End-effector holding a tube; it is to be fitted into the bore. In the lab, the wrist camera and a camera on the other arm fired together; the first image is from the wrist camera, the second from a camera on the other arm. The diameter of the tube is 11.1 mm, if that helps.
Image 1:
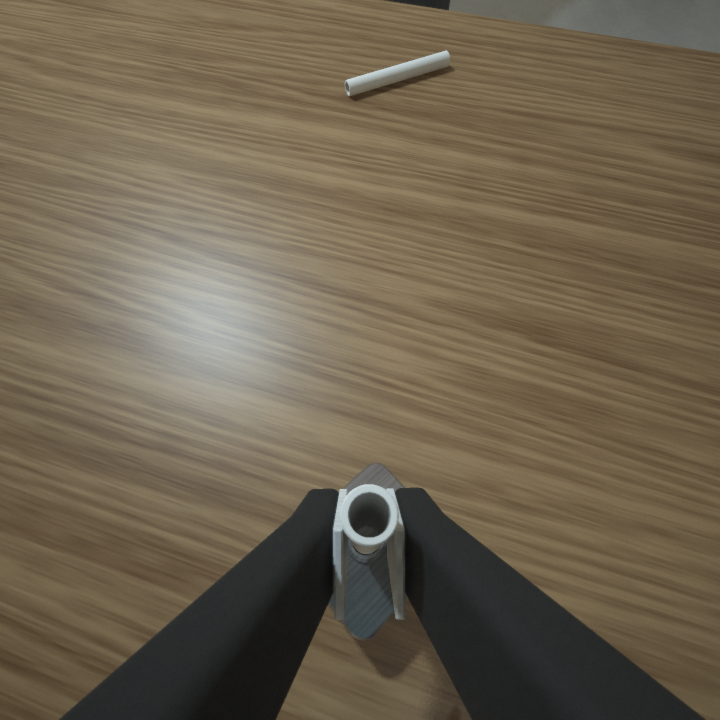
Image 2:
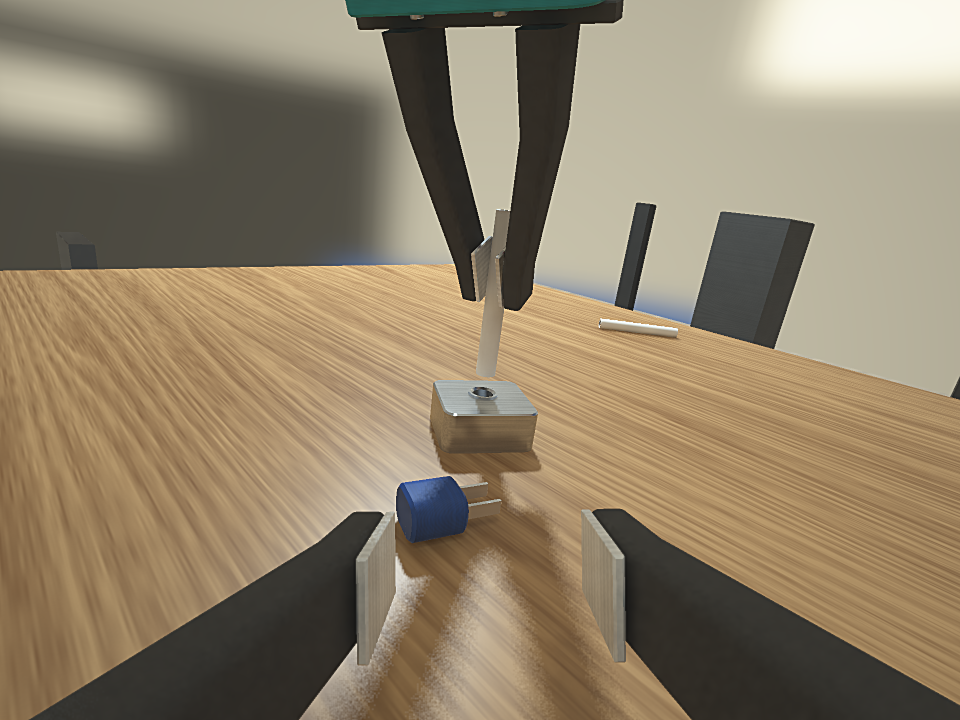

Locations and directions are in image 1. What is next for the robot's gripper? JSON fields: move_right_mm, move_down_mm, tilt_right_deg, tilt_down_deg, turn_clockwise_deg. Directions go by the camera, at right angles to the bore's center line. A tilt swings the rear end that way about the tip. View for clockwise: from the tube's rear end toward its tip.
{"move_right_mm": 0.0, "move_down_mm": 0.0, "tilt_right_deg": 0, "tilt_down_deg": 0, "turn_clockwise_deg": 0}
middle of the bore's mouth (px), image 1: [366, 539]
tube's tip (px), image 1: [366, 537]
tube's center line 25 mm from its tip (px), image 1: [366, 534]
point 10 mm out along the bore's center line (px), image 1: [366, 538]
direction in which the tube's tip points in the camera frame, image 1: [0.01, 0.43, 0.90]
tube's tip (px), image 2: [485, 373]
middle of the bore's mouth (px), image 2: [483, 391]
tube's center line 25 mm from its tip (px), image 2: [491, 331]
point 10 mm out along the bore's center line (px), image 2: [485, 375]
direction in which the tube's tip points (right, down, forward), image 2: [-0.12, 0.94, 0.32]
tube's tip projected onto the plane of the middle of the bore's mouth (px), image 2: [483, 391]
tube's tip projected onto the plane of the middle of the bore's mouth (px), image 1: [366, 539]
